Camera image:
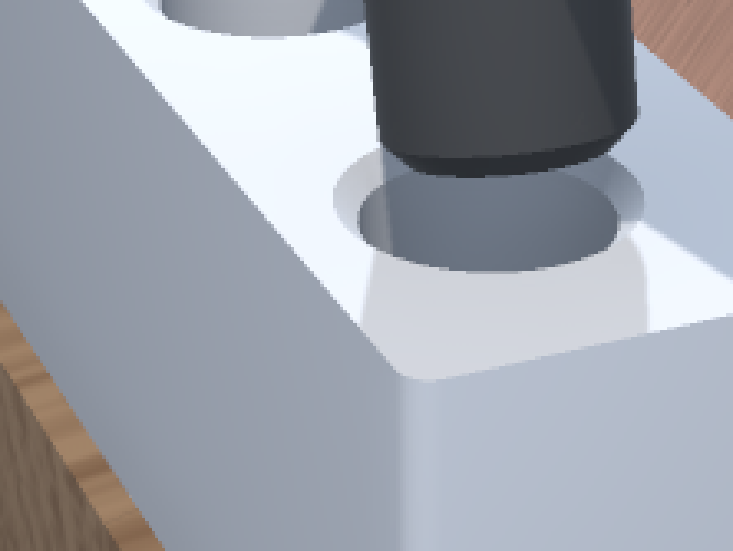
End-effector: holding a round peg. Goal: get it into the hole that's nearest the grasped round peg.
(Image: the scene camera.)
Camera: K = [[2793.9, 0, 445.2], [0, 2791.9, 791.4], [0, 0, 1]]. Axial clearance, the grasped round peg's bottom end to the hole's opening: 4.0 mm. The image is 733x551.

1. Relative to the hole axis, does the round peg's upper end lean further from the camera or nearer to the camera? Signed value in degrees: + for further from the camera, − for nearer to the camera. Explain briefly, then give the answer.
If it were straight, the round peg would be seen about 64° from end-on
It's seen about 78° from end-on
Its upper end leans 78 - 64 = 14° further from the camera, so its tip points nearer to the camera
Answer: 14
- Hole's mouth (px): (488, 197)
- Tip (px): (510, 152)
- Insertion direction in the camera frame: [-0.01, 0.78, 0.63]
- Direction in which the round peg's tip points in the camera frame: [0.10, 0.90, 0.42]
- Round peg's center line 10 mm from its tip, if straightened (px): (513, 31)
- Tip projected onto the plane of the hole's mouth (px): (509, 197)
